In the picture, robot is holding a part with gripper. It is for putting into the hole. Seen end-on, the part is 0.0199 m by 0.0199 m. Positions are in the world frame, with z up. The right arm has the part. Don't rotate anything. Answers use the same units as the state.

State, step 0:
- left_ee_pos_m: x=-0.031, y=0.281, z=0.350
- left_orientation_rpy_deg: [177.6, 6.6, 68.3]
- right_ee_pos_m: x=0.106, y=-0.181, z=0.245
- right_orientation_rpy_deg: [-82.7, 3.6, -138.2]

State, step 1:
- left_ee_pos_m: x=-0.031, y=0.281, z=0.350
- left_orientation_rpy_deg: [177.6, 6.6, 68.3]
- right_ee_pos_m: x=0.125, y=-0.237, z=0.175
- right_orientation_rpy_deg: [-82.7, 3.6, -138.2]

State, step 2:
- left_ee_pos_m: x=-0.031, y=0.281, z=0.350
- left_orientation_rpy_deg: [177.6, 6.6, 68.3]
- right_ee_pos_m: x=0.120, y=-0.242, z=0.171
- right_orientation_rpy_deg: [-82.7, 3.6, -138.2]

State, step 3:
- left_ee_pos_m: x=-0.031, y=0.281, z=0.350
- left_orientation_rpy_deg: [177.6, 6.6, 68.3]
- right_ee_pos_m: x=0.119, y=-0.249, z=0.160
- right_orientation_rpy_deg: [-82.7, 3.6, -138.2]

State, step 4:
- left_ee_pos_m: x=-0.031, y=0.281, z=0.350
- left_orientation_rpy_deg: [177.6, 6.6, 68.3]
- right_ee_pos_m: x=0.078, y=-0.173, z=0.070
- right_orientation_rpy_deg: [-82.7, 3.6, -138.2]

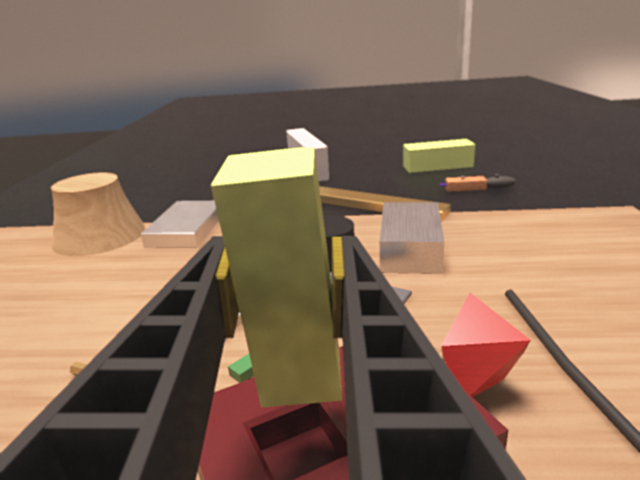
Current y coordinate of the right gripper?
-0.173

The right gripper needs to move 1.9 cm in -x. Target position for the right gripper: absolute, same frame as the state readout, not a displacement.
x=0.059, y=-0.173, z=0.070

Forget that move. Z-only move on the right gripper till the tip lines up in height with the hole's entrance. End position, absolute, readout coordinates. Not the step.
x=0.078, y=-0.173, z=0.050
